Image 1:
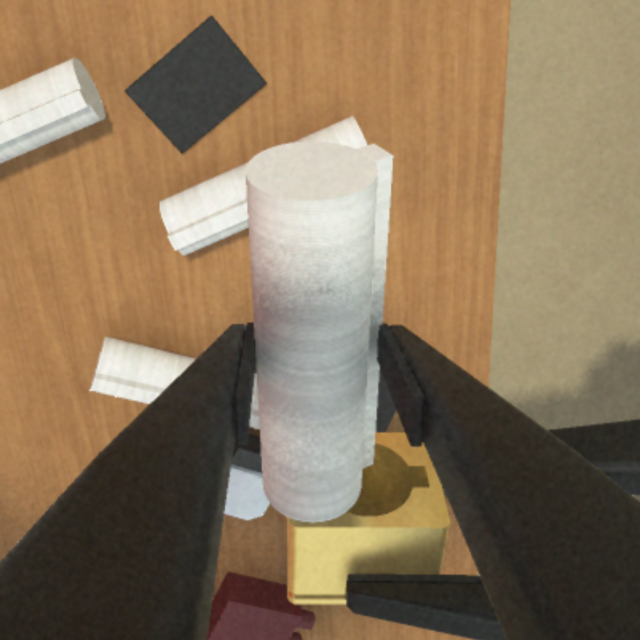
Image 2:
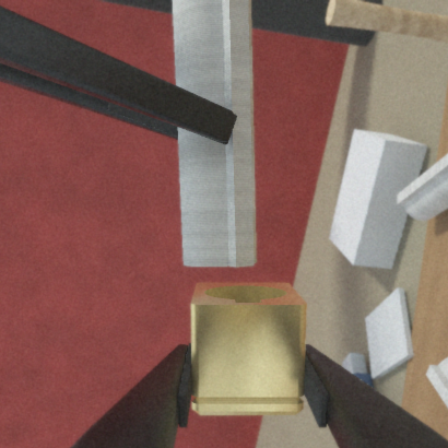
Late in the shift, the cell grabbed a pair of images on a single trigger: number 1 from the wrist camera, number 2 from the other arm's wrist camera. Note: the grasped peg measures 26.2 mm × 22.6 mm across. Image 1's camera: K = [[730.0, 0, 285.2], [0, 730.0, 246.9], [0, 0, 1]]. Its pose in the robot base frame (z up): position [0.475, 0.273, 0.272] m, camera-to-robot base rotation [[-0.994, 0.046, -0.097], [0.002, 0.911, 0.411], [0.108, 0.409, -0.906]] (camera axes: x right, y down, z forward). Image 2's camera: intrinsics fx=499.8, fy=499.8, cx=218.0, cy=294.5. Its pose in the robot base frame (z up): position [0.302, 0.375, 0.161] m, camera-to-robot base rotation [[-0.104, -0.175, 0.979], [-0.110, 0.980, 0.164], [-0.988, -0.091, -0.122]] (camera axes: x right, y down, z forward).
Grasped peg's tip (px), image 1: (312, 480)
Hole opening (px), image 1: (364, 476)
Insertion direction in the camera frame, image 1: [-0.01, 0.86, 0.51]
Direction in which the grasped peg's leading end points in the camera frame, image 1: [0.02, 0.84, 0.54]
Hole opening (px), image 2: (245, 292)
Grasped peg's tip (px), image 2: (219, 263)
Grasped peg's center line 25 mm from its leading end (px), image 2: (217, 180)
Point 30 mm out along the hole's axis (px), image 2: (246, 184)
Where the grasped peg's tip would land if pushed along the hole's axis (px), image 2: (219, 285)
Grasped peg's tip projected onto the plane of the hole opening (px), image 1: (311, 500)
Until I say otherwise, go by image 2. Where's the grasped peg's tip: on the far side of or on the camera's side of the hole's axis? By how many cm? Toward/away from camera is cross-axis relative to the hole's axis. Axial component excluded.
1.29 cm to the far side
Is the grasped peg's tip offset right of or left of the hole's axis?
Left
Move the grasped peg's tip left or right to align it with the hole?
Right
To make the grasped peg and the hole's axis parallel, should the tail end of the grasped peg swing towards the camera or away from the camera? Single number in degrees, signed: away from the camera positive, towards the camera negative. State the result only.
-2
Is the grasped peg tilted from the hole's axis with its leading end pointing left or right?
Right
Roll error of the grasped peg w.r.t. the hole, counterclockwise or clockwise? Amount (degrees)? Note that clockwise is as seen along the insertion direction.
29 deg counterclockwise
